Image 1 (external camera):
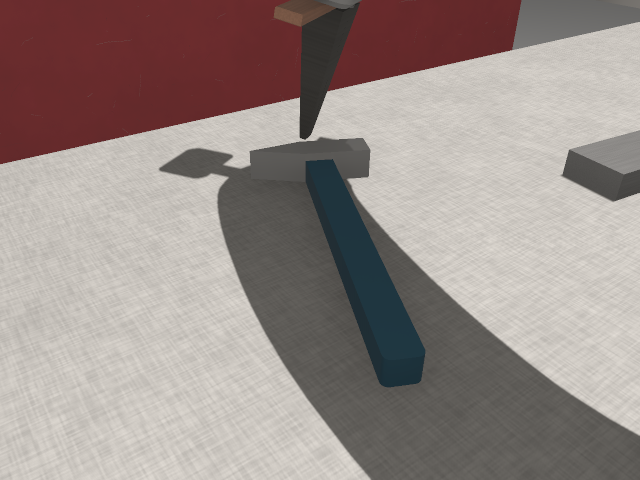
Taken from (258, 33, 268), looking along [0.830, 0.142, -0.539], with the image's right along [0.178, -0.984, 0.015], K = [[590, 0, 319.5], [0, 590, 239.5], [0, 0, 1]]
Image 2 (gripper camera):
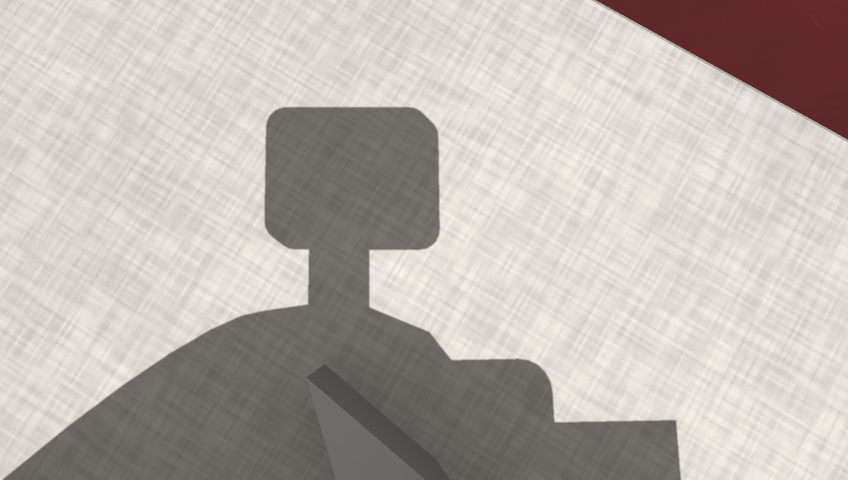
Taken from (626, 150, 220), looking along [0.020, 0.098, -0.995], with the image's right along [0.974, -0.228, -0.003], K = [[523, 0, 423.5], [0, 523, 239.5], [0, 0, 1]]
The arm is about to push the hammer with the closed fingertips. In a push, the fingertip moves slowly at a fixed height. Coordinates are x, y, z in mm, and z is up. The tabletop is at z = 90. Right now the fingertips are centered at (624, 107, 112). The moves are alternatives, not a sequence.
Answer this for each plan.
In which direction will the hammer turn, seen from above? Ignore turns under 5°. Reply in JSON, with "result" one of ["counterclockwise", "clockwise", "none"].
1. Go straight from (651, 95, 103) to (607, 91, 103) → {"result": "none"}
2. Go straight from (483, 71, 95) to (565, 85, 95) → {"result": "counterclockwise"}
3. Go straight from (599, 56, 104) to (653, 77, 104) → {"result": "counterclockwise"}
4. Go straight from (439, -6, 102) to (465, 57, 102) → {"result": "clockwise"}
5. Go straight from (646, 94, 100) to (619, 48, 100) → {"result": "clockwise"}
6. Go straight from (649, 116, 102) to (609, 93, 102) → {"result": "none"}
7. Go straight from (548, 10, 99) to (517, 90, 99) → {"result": "clockwise"}
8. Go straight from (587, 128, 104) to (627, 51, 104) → {"result": "clockwise"}
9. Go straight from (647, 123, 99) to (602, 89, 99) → {"result": "none"}
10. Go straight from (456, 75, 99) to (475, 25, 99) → {"result": "counterclockwise"}
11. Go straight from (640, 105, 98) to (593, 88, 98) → {"result": "none"}
